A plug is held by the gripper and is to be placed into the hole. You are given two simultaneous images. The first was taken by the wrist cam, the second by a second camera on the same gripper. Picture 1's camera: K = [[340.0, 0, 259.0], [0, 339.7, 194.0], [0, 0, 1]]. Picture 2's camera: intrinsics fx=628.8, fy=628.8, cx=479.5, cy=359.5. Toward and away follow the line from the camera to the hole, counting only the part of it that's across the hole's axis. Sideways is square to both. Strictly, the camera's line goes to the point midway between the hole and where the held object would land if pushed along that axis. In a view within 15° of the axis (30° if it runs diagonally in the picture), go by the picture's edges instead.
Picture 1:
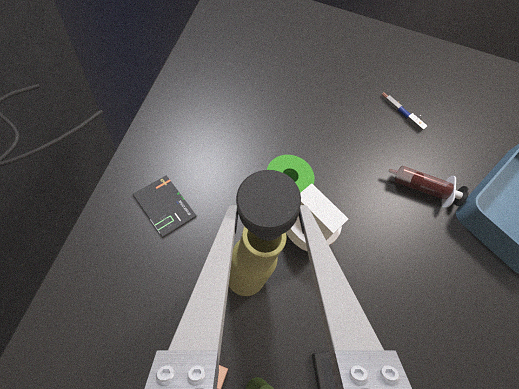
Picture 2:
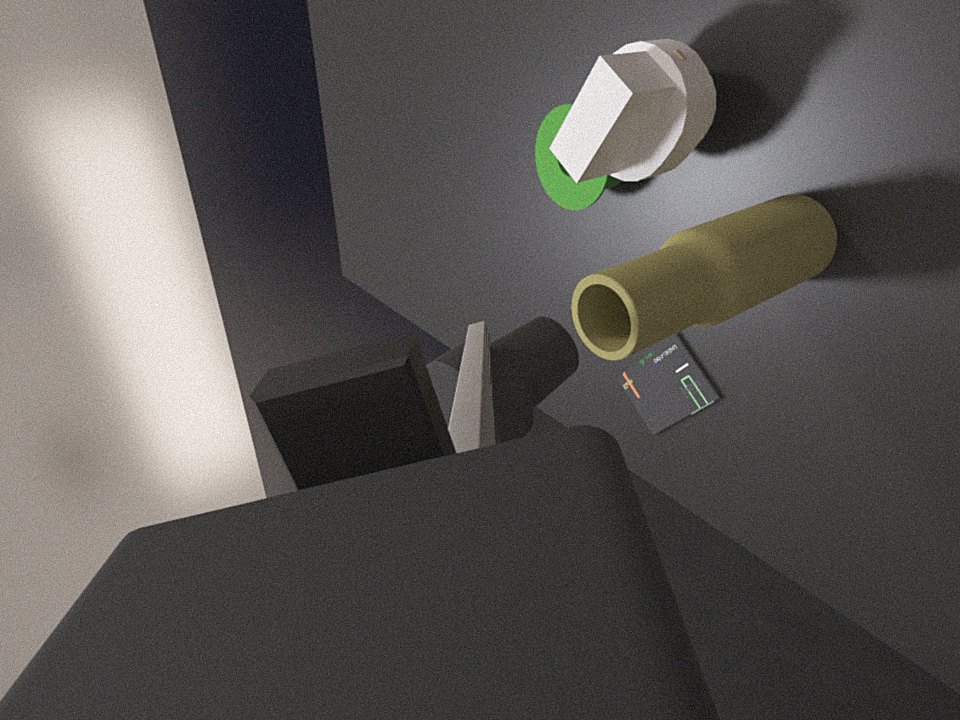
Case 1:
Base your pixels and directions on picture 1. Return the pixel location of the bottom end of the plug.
(268, 223)
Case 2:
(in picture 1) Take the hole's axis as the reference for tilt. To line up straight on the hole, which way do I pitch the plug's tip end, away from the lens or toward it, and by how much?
Toward the lens, 6°
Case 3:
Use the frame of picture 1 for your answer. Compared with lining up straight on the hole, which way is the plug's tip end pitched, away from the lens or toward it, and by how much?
Away from the lens, 6°
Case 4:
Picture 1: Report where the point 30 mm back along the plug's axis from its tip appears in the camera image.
(268, 205)
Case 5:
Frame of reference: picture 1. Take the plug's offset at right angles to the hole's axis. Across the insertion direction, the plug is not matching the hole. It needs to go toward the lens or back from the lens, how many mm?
Back from the lens, 1.8 mm.
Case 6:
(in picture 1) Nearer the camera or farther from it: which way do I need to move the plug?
Farther from it.
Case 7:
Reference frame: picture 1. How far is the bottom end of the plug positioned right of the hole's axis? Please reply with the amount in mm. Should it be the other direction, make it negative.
-1.0
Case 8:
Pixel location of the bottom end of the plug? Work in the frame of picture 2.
(552, 346)
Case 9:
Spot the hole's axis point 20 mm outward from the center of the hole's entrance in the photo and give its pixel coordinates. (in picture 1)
(269, 224)
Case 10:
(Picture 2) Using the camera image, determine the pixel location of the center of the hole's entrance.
(603, 318)
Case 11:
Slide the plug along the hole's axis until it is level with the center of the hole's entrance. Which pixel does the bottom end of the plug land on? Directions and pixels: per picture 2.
(606, 323)
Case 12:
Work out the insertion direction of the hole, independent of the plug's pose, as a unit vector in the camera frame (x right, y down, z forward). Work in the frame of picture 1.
[-0.14, 0.44, 0.88]
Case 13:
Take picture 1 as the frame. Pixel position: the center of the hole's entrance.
(264, 235)
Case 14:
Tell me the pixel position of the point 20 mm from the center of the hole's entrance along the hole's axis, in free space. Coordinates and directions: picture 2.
(559, 337)
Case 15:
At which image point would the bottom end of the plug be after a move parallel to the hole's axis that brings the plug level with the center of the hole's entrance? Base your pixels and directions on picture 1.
(262, 237)
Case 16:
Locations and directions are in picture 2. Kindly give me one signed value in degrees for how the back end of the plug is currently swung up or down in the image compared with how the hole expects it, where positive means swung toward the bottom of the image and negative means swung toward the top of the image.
+10°
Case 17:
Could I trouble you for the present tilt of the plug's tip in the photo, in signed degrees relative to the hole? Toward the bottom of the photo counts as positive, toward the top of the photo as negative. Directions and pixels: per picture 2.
-10°
